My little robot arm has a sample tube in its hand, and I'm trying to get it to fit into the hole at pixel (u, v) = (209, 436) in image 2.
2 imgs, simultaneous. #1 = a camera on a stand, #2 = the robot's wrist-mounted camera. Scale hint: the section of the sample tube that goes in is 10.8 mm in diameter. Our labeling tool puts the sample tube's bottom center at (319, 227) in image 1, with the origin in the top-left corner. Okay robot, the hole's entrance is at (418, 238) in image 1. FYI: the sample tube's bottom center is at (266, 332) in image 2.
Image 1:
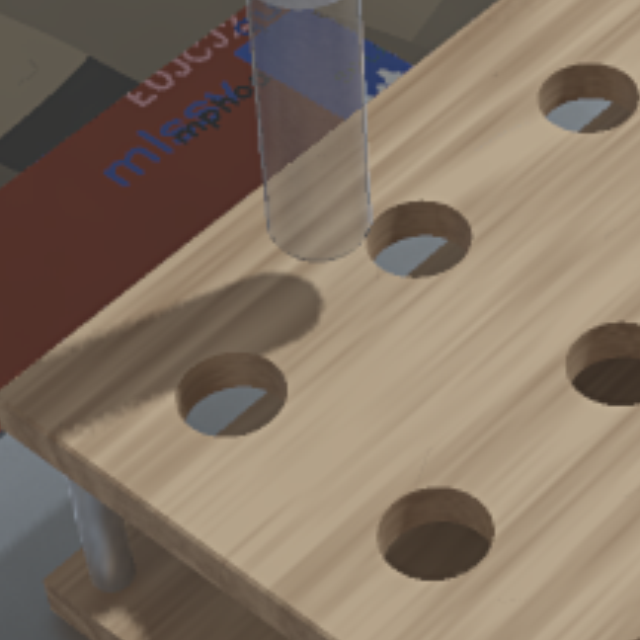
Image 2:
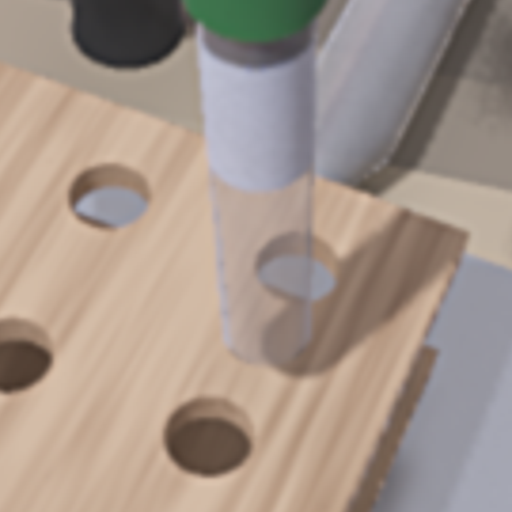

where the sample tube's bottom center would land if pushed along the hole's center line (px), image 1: (328, 289)
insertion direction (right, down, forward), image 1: [0.03, 0.69, 0.72]
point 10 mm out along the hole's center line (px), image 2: (208, 396)
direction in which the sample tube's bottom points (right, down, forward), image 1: [-0.02, 0.68, 0.73]
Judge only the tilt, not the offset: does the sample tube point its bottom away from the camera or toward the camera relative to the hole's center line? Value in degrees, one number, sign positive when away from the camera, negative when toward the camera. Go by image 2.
0
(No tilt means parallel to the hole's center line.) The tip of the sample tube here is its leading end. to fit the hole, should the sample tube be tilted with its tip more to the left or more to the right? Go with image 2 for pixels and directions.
left
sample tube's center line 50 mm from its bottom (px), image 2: (257, 44)
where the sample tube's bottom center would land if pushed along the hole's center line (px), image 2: (264, 371)
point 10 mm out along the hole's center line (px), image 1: (412, 172)
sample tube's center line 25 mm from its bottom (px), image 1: (307, 49)
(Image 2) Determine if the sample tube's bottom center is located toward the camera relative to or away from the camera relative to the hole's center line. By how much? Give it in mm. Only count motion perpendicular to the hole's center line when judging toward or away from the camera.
away, 9.6 mm
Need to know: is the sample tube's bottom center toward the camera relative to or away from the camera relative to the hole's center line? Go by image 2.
away
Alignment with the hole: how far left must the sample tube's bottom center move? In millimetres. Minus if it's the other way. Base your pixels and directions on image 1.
-10.1
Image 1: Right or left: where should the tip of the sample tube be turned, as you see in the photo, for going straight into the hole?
right
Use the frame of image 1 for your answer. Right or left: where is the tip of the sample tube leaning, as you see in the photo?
left
